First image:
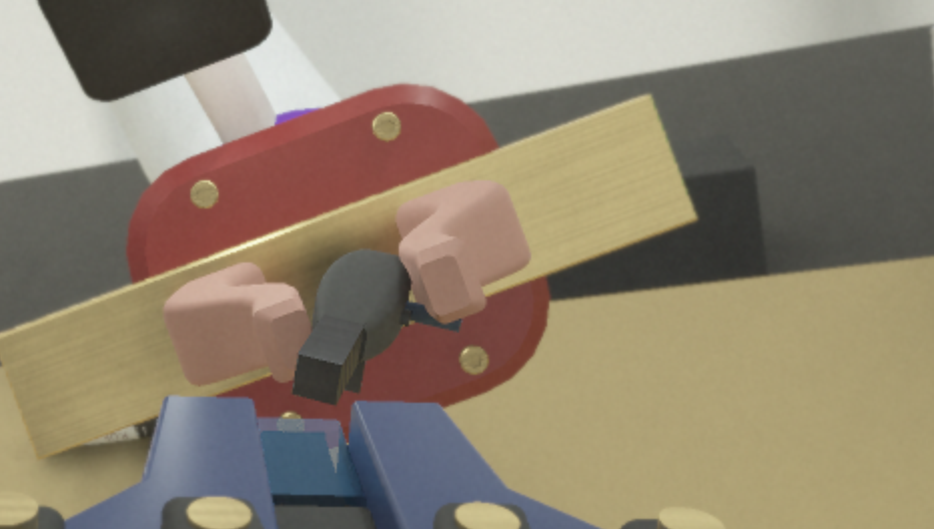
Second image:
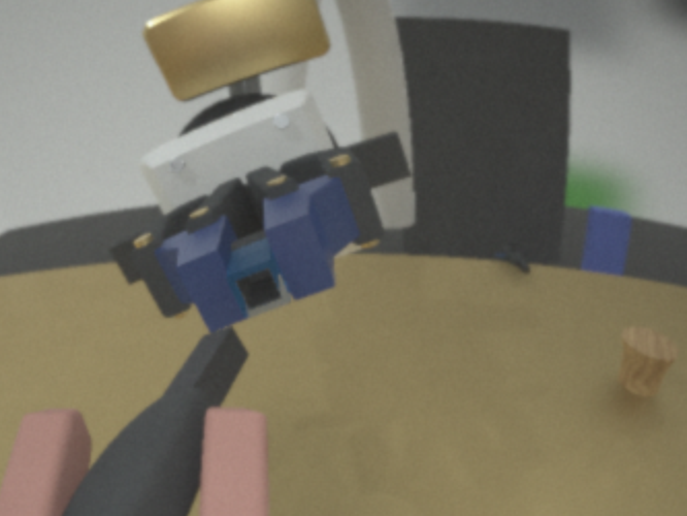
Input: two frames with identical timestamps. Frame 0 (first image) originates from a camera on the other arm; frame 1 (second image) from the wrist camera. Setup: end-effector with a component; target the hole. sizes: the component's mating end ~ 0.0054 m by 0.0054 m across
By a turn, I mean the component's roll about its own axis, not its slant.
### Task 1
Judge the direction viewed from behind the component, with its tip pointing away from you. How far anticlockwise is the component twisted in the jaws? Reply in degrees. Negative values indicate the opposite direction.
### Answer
30
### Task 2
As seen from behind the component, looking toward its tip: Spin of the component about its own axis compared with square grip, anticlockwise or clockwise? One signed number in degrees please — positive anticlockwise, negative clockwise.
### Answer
30
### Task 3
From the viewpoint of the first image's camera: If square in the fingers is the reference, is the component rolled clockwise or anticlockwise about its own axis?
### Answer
clockwise
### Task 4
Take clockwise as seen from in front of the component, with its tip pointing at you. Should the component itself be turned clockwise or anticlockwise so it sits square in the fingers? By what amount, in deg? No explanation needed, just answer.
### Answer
30 degrees anticlockwise
